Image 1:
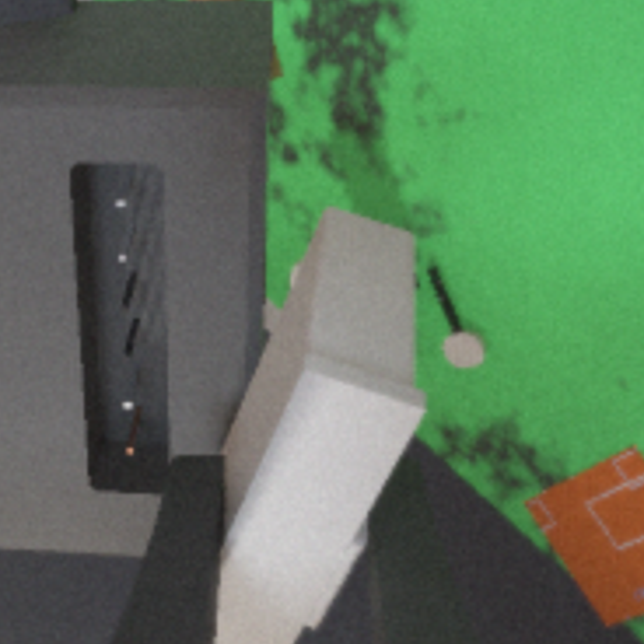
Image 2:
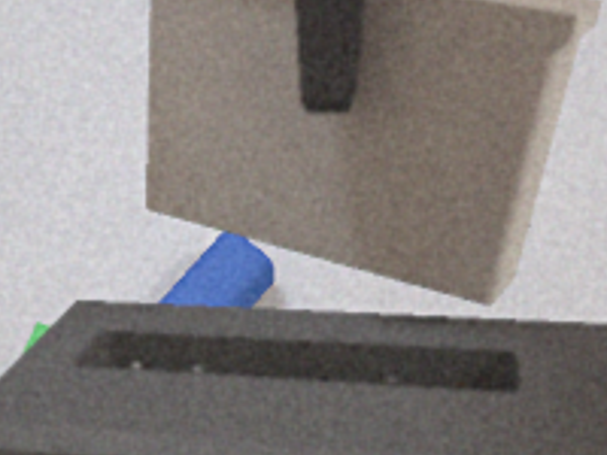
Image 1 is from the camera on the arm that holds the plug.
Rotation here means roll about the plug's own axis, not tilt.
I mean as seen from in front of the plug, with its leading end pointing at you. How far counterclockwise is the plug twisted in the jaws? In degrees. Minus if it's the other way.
+19
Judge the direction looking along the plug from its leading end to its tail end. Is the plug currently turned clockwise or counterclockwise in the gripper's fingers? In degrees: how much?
19° counterclockwise
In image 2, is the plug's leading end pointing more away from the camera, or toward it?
Away
